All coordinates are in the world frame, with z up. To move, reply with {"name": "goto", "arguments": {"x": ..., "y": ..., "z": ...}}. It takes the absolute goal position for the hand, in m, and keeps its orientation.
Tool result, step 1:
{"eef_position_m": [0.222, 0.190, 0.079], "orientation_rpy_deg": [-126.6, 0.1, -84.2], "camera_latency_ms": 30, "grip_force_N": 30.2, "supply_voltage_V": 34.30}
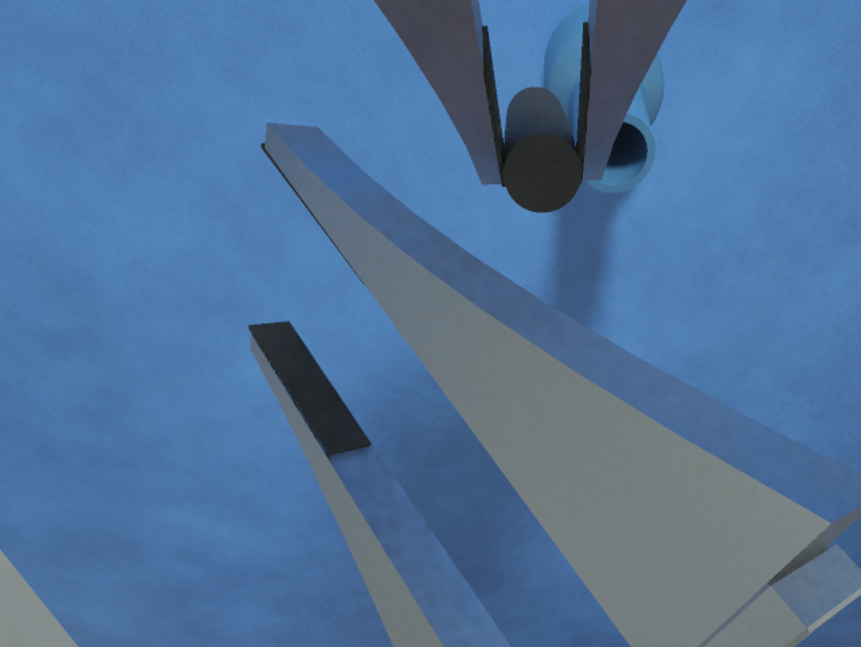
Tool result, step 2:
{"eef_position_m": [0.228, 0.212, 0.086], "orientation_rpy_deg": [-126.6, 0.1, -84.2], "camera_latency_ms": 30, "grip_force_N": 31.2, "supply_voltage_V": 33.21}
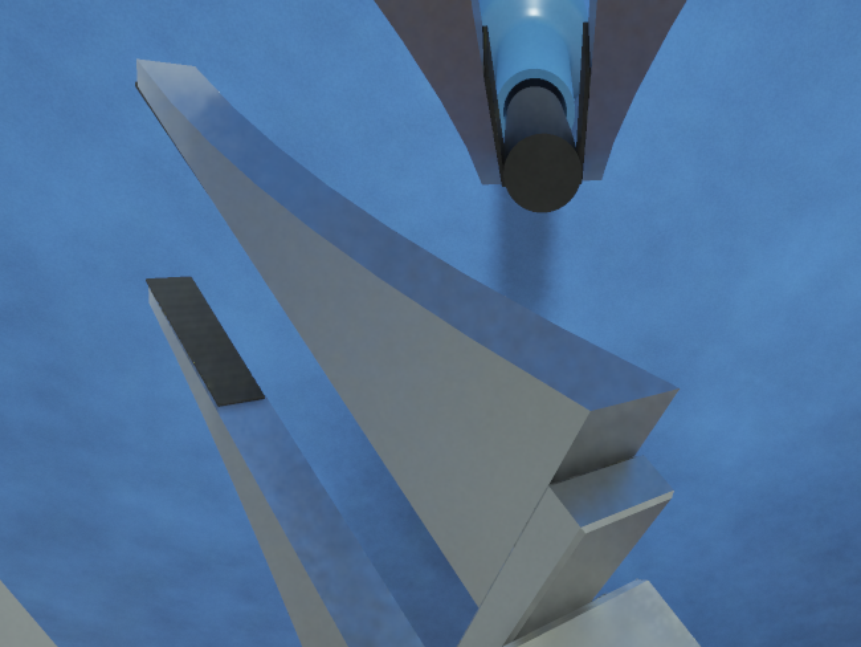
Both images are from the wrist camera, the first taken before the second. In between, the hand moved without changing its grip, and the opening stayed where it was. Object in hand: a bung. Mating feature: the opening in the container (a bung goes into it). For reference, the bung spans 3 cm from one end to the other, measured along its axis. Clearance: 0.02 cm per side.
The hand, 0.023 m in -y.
{"name": "goto", "arguments": {"x": 0.228, "y": 0.189, "z": 0.086}}
